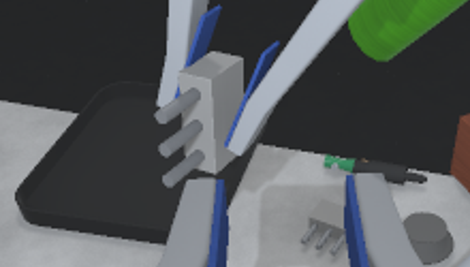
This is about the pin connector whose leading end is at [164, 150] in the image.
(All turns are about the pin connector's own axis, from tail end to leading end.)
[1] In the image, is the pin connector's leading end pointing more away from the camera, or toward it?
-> Toward
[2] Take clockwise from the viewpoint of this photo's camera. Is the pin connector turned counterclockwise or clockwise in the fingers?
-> Counterclockwise
